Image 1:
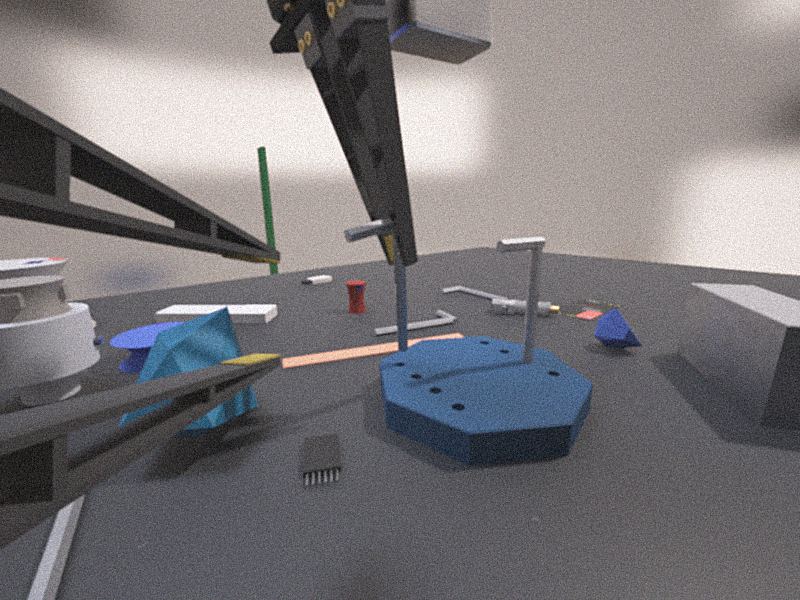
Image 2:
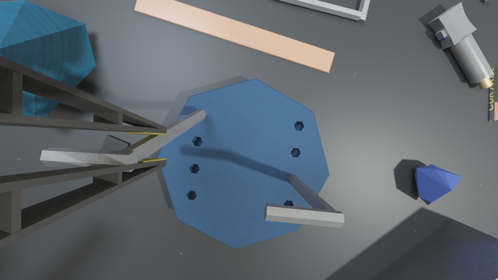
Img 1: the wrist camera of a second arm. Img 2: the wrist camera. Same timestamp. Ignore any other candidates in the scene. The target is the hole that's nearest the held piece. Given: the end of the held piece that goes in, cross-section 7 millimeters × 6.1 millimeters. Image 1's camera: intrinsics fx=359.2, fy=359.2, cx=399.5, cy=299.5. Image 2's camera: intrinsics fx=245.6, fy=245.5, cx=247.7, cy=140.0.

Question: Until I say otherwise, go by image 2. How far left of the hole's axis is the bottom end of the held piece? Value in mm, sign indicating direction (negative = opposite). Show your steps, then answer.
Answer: Tip at (201, 113), hole at (200, 114)
Gap along the axis ≈ 9.8 mm
Pushed straight in, it lands at (203, 114)
Its miss has a component of 3.2 px right
Scale that way ≈ 1.44 px/mm
Offset = 3.2 / 1.44 = 2.2 mm
Answer: -2.2
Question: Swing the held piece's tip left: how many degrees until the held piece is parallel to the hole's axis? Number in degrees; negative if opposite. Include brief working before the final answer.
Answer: Tip at (201, 113)
50 mm back along its center line: (167, 134)
If it were straight, that would be at (187, 109)
The difference has a component of 21.5 px left
At about 2.18 px/mm, that's 21.5 / 2.18 = 9.9 mm
Its tail end leans asin(9.9 / 50) = 11° that way, so its tip points right
Answer: 11
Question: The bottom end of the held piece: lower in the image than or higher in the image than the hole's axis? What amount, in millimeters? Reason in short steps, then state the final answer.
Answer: Tip at (201, 113), hole at (200, 114)
Gap along the axis ≈ 9.8 mm
Pushed straight in, it lands at (203, 114)
Its miss has a component of 0.4 px down in the image
Scale that way ≈ 1.43 px/mm
Offset = 0.4 / 1.43 = 0.3 mm
Answer: Lower, 0.3 mm
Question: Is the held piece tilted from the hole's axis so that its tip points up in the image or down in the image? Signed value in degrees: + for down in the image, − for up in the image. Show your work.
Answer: Tip at (201, 113)
50 mm back along its center line: (167, 134)
If it were straight, that would be at (187, 109)
The difference has a component of 24.9 px down in the image
At about 2.16 px/mm, that's 24.9 / 2.16 = 11.5 mm
Its tail end leans asin(11.5 / 50) = 13° that way, so its tip points up in the image
Answer: -13
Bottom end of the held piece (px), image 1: (402, 349)
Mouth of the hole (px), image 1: (399, 364)
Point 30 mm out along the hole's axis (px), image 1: (399, 319)
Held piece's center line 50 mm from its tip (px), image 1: (400, 279)
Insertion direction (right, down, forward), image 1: [0.01, 0.97, 0.25]
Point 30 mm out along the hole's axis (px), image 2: (193, 112)
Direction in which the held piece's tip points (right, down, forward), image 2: [0.15, -0.30, 0.94]
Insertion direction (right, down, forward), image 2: [-0.05, -0.07, 1.00]
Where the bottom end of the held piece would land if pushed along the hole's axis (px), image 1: (403, 363)
